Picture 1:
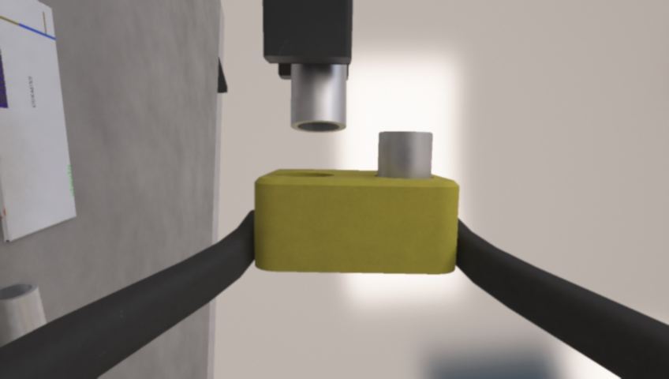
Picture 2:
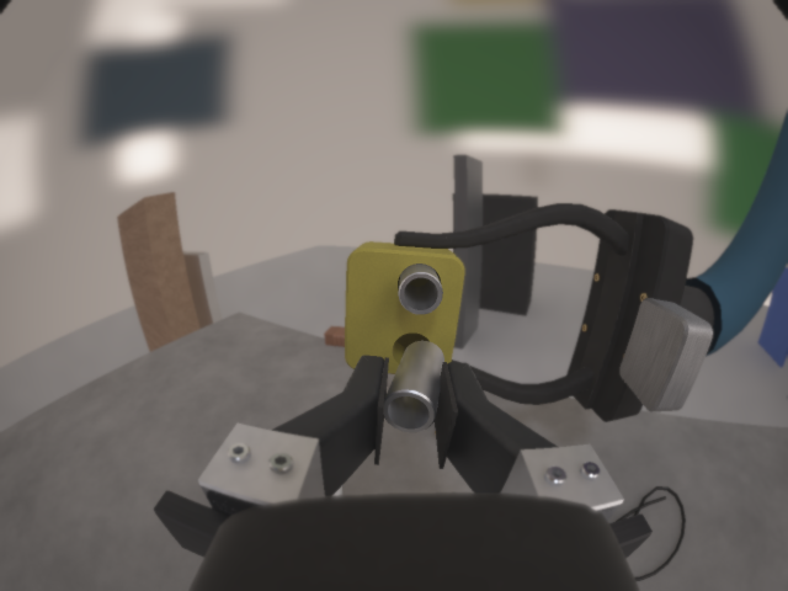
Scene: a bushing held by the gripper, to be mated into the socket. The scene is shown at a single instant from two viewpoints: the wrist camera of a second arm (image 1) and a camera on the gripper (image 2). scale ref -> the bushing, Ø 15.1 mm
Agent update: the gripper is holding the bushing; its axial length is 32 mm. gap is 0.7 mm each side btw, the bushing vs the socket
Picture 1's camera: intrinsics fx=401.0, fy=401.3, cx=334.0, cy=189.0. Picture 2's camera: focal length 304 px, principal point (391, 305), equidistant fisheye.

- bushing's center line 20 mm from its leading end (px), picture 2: (415, 389)
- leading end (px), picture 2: (423, 359)
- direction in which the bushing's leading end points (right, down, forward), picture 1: [-0.01, 1.00, -0.06]
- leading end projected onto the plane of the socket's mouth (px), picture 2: (422, 343)
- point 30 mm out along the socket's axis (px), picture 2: (413, 393)
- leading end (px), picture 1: (318, 126)
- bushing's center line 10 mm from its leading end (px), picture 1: (318, 90)
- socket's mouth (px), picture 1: (305, 174)
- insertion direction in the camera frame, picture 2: [0.05, -0.31, 0.95]
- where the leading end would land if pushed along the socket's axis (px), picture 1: (317, 175)
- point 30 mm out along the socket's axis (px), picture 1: (306, 65)

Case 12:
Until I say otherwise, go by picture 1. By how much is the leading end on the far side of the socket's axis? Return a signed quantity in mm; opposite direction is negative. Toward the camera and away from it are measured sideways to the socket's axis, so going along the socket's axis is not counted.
-3.7
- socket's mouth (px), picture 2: (412, 351)

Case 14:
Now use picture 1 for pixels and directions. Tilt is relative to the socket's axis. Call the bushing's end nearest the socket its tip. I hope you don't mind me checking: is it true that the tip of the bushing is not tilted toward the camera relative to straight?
No

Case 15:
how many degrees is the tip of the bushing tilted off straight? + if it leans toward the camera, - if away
+10°
